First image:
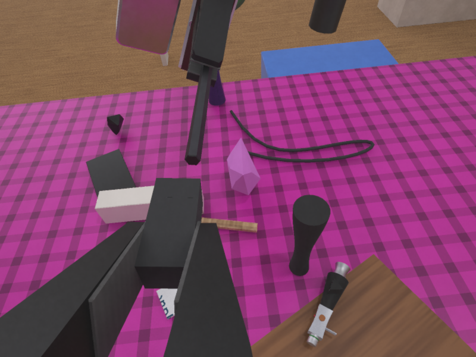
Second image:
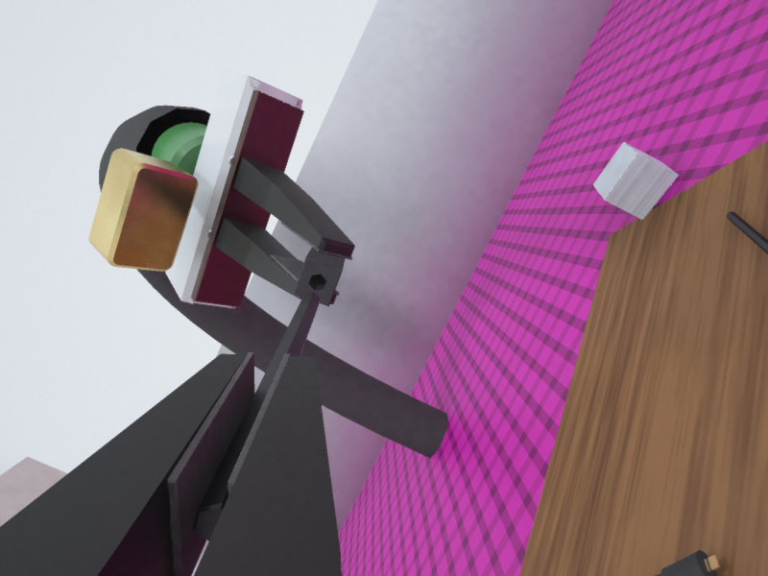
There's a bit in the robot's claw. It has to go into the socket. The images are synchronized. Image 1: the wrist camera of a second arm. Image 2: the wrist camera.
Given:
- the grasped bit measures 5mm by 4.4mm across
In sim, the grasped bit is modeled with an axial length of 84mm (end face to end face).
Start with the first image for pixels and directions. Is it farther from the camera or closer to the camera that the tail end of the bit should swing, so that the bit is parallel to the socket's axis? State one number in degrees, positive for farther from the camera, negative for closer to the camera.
0
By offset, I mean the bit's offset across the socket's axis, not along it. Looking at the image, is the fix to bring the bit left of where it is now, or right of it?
The fix is to bring it left.
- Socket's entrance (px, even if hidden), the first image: [180, 190]
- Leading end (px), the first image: [192, 160]
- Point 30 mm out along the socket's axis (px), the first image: [191, 125]
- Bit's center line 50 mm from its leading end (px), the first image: [205, 78]
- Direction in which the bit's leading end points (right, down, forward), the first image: [-0.01, 0.74, -0.68]
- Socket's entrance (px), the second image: [317, 282]
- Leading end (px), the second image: [311, 300]
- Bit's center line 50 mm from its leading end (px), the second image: [276, 381]
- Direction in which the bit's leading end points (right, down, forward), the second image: [-0.03, -0.25, 0.97]
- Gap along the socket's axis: 12.4 mm
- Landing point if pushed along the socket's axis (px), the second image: [315, 288]
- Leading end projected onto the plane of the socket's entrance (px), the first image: [188, 191]
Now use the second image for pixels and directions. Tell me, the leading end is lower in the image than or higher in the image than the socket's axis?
Lower
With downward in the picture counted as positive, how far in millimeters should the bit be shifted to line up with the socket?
-2.0 mm
